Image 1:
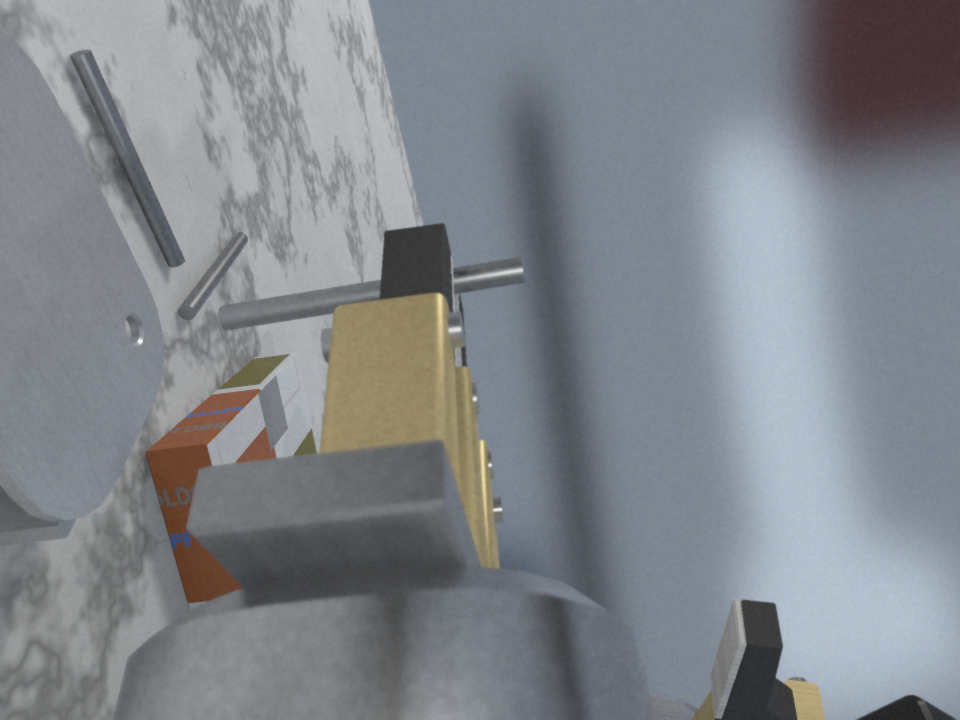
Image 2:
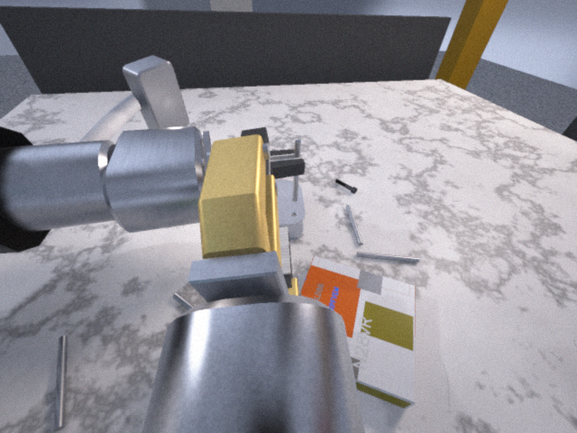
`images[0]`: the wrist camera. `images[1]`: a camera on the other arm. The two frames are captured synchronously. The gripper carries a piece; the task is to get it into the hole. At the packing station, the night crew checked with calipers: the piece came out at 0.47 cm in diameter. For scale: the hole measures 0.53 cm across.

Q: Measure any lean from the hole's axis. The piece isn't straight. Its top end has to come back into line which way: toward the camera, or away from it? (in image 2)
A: toward
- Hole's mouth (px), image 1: [134, 329]
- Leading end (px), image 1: [224, 318]
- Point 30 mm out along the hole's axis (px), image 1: [290, 308]
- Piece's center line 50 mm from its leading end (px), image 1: [489, 275]
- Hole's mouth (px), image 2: [293, 214]
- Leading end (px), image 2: [294, 200]
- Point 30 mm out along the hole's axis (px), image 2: [295, 188]
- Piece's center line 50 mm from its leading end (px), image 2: [297, 148]
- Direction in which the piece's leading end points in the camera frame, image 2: [-0.03, 0.74, 0.67]
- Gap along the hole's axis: 17.3 mm
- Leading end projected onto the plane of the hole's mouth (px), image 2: [293, 214]
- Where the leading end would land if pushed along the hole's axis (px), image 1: [134, 329]

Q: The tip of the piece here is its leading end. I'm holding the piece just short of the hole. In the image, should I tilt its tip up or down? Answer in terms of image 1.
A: Up

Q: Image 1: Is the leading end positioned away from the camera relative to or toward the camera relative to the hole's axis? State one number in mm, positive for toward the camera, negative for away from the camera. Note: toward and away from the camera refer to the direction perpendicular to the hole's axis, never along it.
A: +0.1
